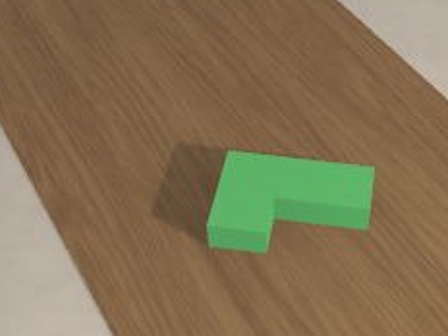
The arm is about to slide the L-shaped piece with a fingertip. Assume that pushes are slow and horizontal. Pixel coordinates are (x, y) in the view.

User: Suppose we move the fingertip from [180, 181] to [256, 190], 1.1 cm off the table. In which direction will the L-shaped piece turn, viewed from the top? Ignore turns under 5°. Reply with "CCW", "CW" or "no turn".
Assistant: no turn
